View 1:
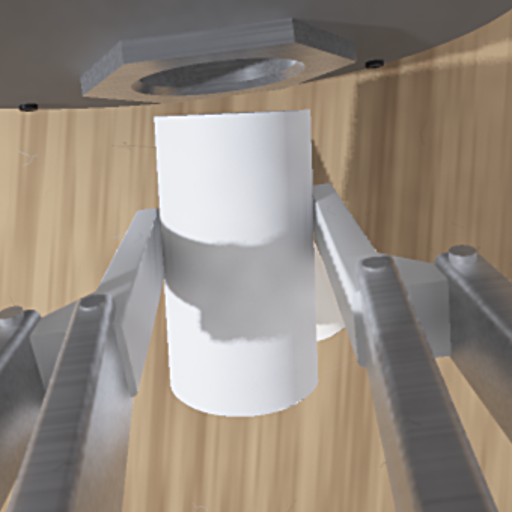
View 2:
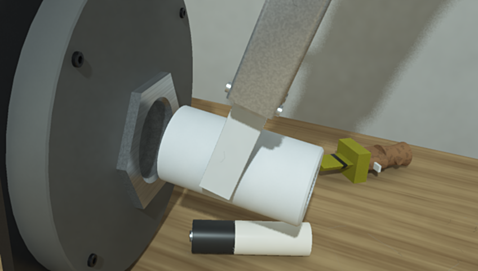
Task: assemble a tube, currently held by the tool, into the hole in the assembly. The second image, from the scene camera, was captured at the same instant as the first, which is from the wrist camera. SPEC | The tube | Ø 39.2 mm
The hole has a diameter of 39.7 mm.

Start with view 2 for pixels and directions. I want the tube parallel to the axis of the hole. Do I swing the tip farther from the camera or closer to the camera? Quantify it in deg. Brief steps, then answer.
If it were straight, the tube would be seen about 71° from end-on
It's seen about 71° from end-on
Its tail end leans 71 - 71 = 0°
=> 0 deg
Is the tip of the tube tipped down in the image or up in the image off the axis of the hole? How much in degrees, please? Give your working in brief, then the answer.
Tip at (175, 142)
50 mm back along its center line: (269, 173)
If it were straight, that would be at (273, 159)
The difference has a component of 15.1 px down in the image
At about 2.08 px/mm, that's 15.1 / 2.08 = 7.3 mm
Its tail end leans asin(7.3 / 50) = 8° that way, so its tip points up in the image
=> Up, 8 deg
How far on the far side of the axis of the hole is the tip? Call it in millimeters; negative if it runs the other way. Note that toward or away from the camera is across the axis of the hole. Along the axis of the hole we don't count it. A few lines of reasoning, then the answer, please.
View 2: tip at (175, 142), hole at (157, 140)
View 1: tip at (232, 113), hole at (218, 79)
Let g be the gap along the axis, d the offset away from view 2's camera, and s the offset downward in view 2
s ≈ -0.1 mm
In view 2 it looks 9.1 mm out along the axis: 0.94 g + 0.35 d = 9.1
In view 1 it looks 2.5 mm across the axis (right is positive): 0.92 d - 0.4 s = 2.5
Solving: g = 8.7 mm, d = 2.7 mm
=> 2.7
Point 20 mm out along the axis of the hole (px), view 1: (227, 158)
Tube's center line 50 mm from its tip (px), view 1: (241, 305)
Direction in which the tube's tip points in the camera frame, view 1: [-0.05, -0.99, -0.13]
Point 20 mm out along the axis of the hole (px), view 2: (195, 146)
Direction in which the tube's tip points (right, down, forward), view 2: [-0.93, -0.29, 0.21]
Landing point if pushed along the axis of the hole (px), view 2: (159, 140)
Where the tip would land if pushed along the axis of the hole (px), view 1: (228, 78)
